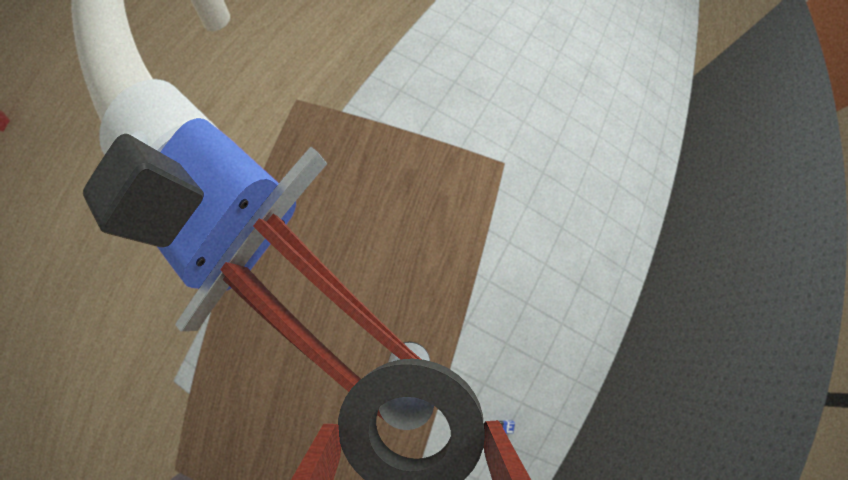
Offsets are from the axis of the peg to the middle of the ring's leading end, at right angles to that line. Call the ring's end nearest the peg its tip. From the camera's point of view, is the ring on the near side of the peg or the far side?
The near side.

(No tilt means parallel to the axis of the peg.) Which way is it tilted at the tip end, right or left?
right

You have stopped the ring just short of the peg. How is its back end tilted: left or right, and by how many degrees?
Left, 8.1°

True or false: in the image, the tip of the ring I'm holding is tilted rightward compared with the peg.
True

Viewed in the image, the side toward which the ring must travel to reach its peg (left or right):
Left
